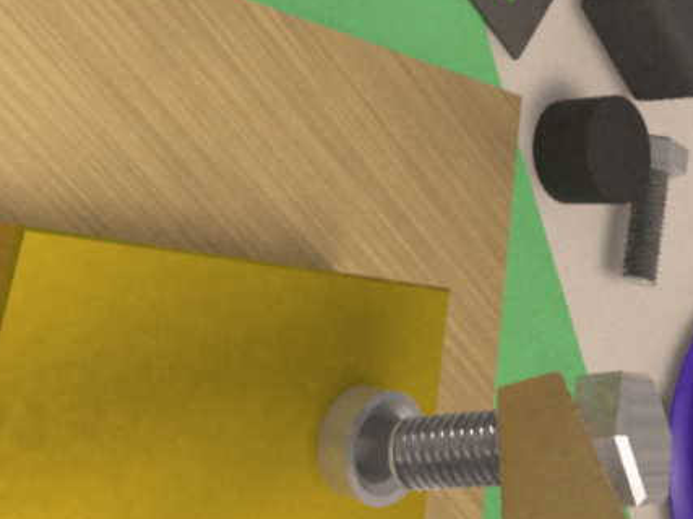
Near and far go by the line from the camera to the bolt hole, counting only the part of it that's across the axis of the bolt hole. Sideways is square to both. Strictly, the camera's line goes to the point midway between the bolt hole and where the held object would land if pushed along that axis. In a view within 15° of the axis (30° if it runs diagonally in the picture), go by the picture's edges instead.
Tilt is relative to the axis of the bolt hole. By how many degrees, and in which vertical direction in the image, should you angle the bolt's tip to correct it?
14° up
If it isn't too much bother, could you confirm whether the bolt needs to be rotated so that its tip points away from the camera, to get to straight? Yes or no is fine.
Yes
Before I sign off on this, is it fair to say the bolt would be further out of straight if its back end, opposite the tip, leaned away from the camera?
Yes
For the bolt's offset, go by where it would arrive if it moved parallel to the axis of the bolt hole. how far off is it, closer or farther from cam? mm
closer, 1.8 mm
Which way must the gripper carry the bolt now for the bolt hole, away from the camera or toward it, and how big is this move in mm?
Away from the camera, 1.8 mm.
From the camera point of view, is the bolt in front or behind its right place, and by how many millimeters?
In front, 1.8 mm
